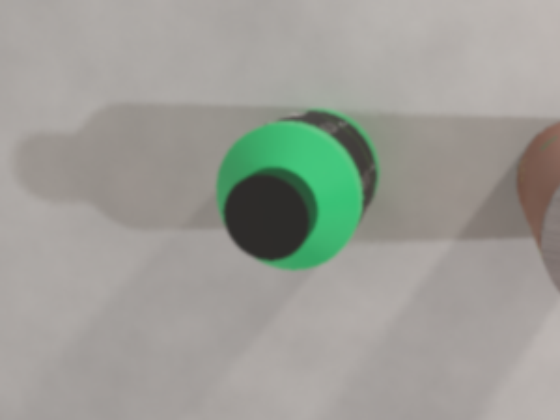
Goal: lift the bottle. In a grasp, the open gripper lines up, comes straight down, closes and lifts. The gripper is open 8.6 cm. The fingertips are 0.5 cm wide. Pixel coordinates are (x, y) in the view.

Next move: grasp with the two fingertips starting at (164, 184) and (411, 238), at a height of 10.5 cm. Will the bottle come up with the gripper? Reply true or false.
true
